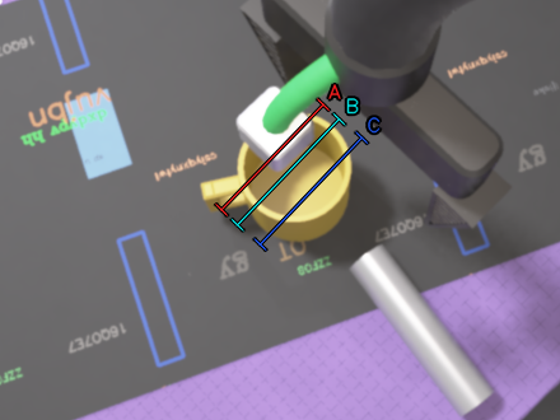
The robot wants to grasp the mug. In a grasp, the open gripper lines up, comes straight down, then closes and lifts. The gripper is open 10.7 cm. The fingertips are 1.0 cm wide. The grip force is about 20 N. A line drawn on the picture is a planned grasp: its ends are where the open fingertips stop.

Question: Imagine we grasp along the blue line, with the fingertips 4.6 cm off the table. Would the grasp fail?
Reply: No
